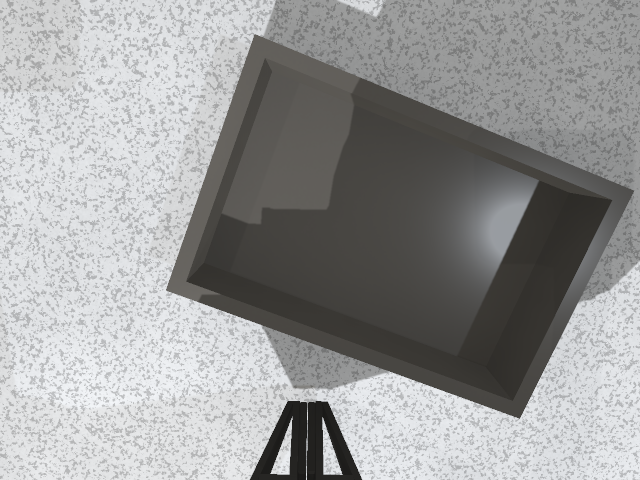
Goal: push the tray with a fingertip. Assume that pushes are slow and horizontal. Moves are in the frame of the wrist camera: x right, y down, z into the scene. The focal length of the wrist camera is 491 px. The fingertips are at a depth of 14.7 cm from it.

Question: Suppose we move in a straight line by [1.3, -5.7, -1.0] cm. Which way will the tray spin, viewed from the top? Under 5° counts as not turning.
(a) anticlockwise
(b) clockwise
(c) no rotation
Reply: b

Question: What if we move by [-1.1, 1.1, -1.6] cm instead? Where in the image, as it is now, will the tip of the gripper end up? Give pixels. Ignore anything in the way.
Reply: [263, 467]
